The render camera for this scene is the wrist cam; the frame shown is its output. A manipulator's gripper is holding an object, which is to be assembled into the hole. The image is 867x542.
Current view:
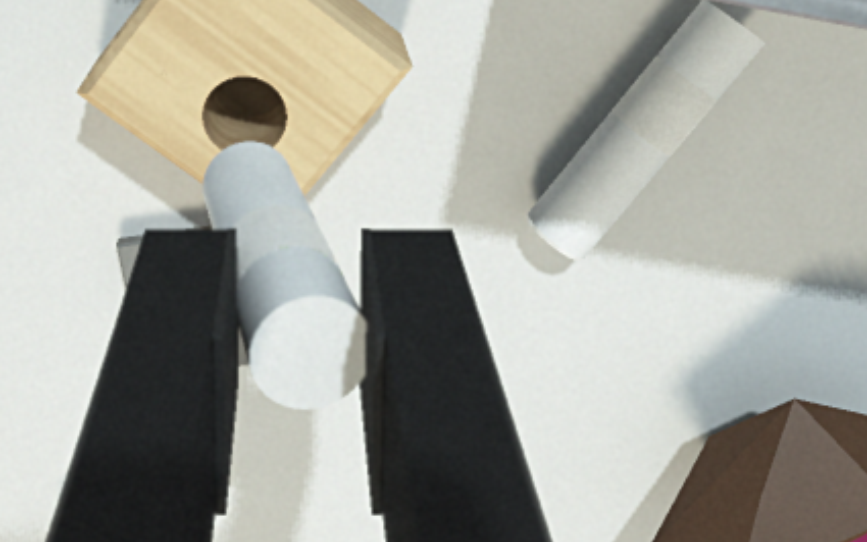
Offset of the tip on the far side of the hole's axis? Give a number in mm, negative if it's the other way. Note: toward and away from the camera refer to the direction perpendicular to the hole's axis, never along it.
2
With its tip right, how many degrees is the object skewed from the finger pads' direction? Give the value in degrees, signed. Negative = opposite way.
-10
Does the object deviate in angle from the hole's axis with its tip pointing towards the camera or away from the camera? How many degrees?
1 deg away
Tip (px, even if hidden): [247, 182]
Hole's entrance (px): [244, 117]
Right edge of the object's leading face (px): [286, 185]
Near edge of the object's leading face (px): [252, 144]
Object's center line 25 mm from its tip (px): [270, 243]
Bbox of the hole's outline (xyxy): [202, 76, 287, 157]
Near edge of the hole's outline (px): [249, 76]
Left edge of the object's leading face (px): [206, 179]
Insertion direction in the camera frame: [0.00, -0.28, 0.96]
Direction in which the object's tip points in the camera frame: [-0.17, -0.27, 0.95]
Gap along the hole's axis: 29 mm
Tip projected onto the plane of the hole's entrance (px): [253, 127]
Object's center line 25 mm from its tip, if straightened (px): [239, 244]
